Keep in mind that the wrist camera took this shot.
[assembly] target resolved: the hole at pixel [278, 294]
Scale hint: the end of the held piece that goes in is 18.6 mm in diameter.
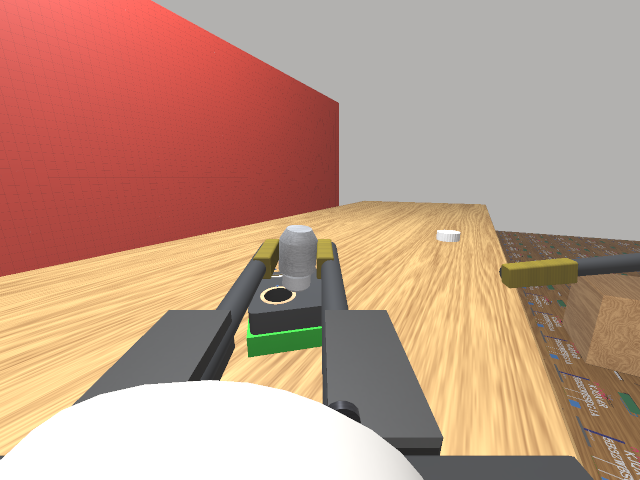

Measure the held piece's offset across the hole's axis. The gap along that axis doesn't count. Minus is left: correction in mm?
-12 mm

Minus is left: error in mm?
12 mm

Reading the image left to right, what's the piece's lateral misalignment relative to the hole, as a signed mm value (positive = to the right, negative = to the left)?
+12 mm

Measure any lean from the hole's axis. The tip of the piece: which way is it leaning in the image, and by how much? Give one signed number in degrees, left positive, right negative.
4°

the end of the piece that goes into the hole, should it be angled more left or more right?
right

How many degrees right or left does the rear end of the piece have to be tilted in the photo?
4° left.
